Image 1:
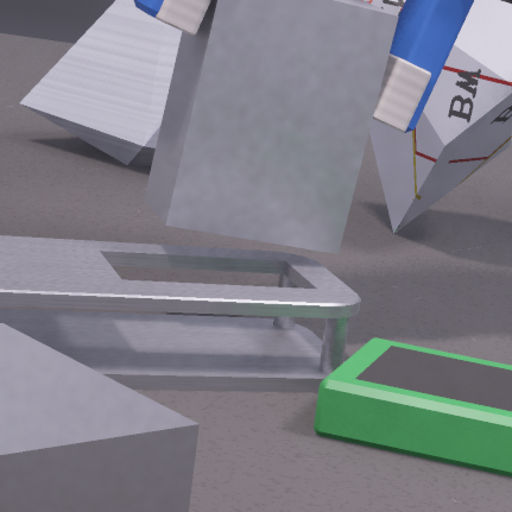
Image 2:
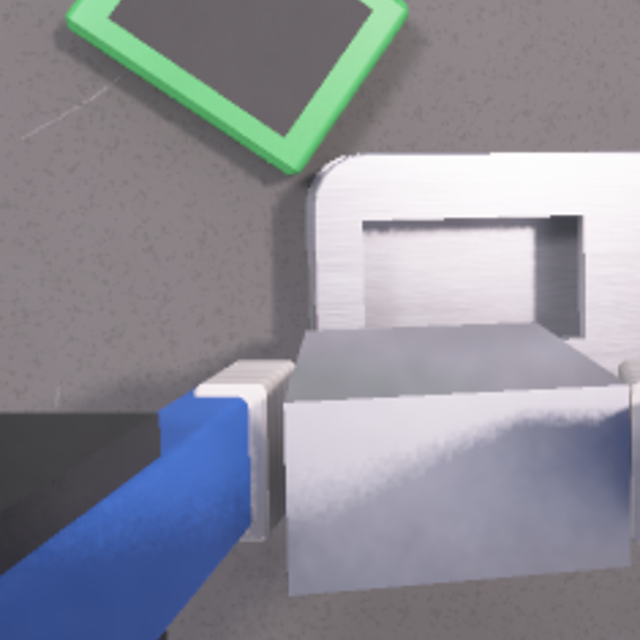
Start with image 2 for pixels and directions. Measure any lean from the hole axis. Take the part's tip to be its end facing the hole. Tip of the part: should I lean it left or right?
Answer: Left.

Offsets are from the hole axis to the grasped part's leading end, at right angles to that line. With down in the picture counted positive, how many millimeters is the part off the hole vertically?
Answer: 17.7 mm

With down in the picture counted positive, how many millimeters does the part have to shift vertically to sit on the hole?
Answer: -17.7 mm

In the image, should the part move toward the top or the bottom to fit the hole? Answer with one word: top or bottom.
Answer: top

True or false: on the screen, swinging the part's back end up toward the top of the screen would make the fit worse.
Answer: True

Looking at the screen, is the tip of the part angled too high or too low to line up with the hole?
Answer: Too low

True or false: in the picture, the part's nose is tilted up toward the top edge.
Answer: False

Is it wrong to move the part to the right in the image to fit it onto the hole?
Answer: No
